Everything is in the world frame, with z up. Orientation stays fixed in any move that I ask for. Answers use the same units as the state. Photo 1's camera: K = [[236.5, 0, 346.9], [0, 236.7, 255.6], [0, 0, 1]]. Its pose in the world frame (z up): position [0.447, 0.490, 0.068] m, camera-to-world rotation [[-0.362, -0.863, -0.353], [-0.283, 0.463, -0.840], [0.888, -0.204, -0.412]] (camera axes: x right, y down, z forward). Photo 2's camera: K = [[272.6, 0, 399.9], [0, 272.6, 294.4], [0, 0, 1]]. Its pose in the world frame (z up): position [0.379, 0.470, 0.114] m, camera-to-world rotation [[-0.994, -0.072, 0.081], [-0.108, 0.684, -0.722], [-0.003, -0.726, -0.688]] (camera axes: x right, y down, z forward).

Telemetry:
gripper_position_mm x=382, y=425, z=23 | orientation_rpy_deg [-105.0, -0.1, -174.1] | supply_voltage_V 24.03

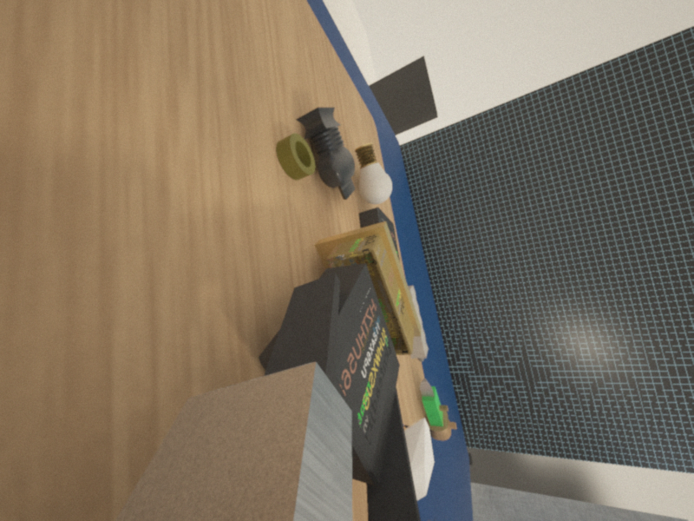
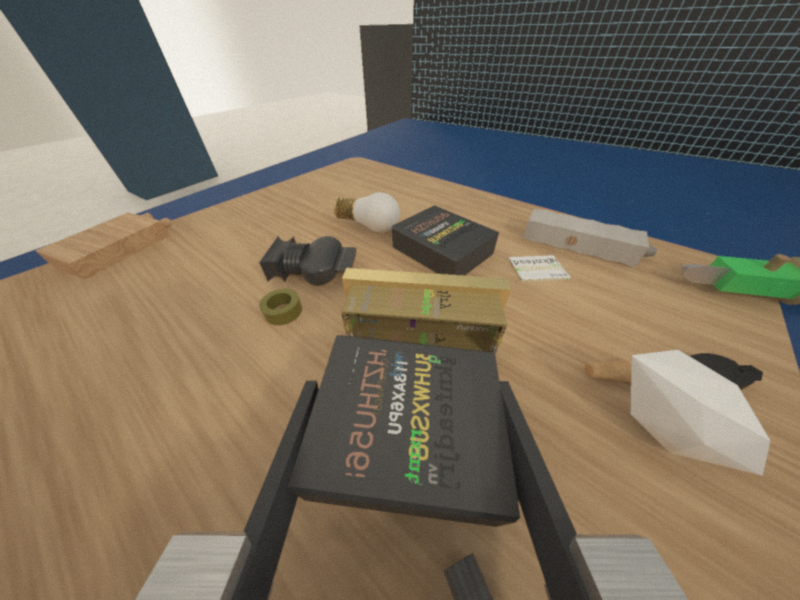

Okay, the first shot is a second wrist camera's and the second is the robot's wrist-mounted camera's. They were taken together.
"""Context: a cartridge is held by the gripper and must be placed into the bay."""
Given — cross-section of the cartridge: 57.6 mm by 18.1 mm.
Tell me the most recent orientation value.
[-105.0, -0.1, -174.1]
